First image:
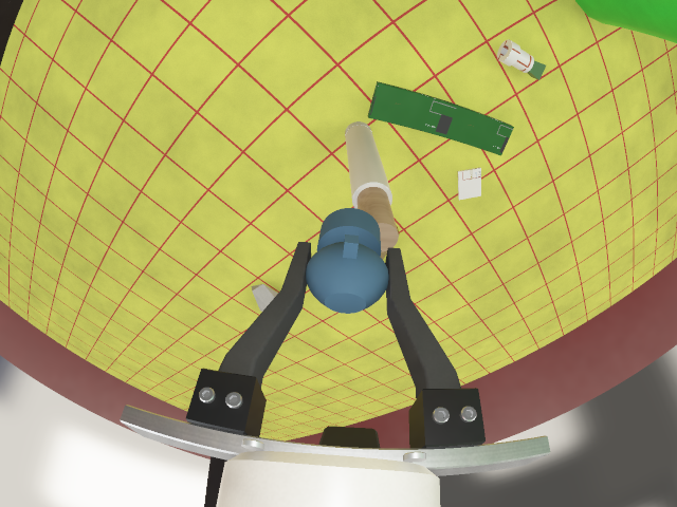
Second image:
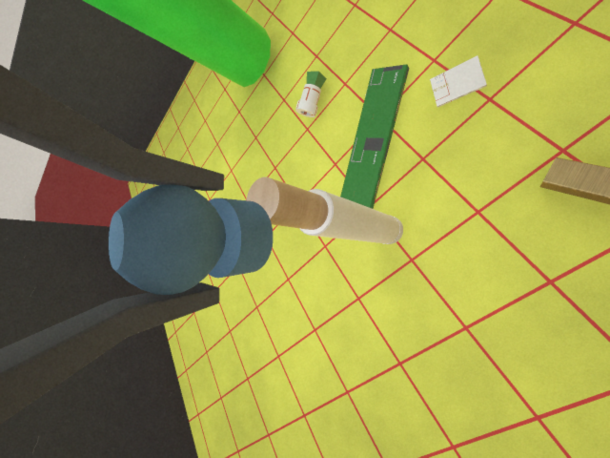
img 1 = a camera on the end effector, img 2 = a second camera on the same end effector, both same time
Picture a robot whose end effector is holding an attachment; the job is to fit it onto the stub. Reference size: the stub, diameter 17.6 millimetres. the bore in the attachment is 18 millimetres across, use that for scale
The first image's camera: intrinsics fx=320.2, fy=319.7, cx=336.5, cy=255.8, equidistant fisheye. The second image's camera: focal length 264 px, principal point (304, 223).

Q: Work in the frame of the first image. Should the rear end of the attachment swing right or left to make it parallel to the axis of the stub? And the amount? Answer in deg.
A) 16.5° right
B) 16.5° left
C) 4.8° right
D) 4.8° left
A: C
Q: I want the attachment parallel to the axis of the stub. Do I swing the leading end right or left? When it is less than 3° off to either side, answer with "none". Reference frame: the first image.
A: left
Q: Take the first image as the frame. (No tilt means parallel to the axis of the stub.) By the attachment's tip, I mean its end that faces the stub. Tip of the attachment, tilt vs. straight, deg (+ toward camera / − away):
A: -2.3°
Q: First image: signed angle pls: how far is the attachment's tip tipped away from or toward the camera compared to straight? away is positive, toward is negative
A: +2.3°
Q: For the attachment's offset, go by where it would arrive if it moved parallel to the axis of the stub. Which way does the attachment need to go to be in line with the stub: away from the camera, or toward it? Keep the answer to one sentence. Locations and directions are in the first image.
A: It needs to go away from the camera.
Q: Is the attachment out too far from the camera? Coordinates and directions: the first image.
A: No
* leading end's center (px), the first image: (350, 232)
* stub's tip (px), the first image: (380, 238)
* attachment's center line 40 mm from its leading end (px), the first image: (345, 297)
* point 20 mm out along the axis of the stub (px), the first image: (385, 267)
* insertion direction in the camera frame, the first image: [-0.02, -0.66, 0.75]
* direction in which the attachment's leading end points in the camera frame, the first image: [0.07, -0.64, 0.77]
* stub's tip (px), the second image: (261, 199)
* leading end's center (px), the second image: (248, 236)
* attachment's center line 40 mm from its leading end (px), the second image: (128, 240)
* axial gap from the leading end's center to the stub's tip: 0.0013 m
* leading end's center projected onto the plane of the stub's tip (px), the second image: (251, 236)
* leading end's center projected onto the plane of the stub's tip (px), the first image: (350, 231)
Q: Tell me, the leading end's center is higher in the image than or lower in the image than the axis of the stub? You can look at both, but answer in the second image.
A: lower
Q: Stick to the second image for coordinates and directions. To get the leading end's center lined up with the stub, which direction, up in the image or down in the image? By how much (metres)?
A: up, 0.0146 m
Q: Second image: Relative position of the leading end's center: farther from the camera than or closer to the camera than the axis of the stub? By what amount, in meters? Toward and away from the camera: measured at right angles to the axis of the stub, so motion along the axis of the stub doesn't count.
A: farther, 0.0027 m
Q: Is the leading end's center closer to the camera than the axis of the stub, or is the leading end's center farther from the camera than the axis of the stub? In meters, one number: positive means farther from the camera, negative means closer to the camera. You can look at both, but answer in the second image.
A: 0.0027
